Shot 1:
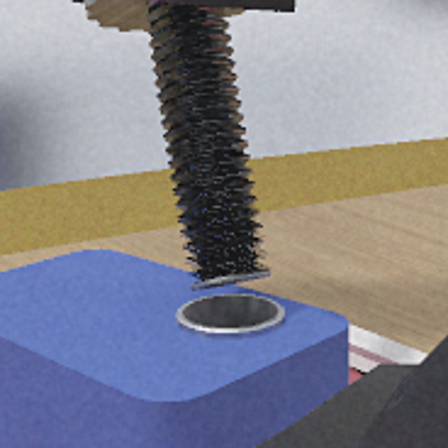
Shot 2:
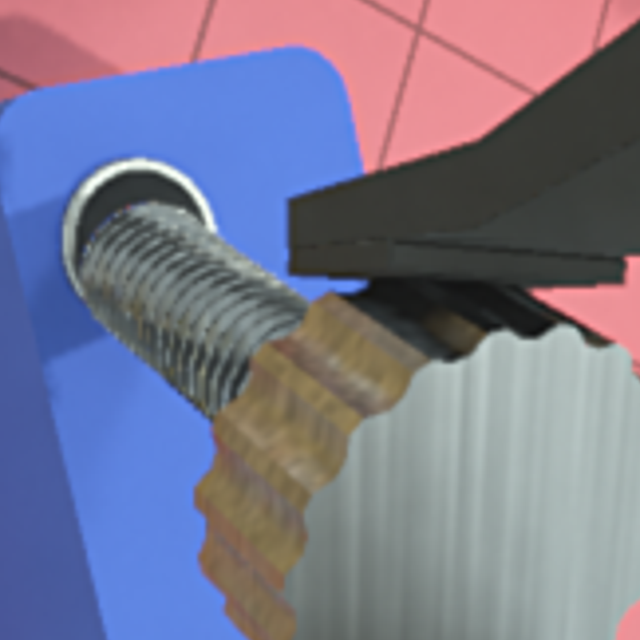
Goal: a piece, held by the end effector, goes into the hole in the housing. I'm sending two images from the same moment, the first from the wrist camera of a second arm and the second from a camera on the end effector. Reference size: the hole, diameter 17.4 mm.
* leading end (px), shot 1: (231, 283)
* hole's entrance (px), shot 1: (230, 310)
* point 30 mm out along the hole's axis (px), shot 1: (228, 144)
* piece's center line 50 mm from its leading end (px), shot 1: (187, 20)
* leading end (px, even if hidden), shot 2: (142, 267)
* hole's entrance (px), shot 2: (144, 243)
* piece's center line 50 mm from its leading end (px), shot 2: (368, 448)
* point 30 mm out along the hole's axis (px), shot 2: (280, 227)
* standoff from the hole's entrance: 3.9 mm
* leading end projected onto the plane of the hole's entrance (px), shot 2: (127, 268)
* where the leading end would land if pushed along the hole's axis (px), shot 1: (232, 304)
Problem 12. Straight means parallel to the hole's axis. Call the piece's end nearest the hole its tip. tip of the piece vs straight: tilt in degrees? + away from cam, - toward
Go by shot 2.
+4.2°
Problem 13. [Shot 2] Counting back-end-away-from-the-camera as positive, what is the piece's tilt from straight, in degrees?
-4.2 degrees
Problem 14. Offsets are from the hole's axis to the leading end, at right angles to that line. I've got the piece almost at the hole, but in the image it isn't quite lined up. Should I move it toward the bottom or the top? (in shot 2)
top
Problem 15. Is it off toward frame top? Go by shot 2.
No
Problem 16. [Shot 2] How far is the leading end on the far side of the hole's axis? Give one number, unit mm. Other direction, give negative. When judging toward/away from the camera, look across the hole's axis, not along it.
-2.6
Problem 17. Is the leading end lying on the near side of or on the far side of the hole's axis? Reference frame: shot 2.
near side
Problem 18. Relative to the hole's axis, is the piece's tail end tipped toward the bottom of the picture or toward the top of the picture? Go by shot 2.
down
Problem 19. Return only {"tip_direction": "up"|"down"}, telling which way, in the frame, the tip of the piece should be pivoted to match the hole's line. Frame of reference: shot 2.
{"tip_direction": "down"}
